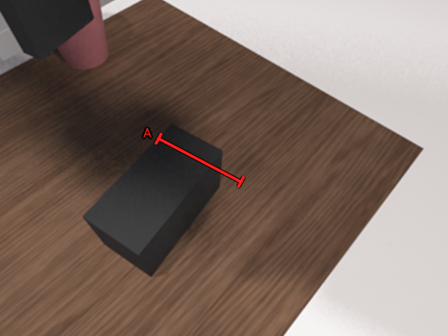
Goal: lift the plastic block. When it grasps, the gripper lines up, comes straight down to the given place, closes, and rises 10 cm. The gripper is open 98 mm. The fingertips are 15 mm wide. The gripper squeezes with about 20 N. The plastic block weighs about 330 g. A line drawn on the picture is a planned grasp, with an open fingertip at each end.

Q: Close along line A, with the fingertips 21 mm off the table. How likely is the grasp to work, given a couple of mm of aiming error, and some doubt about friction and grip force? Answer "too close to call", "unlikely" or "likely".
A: likely
